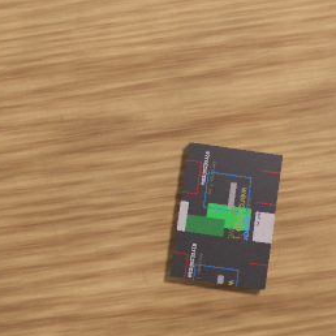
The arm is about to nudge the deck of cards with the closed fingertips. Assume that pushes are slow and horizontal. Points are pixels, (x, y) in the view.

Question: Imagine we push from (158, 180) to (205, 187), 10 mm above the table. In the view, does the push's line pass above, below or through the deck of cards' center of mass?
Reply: Above it

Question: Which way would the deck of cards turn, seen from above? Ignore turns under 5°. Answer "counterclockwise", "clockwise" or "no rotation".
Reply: clockwise
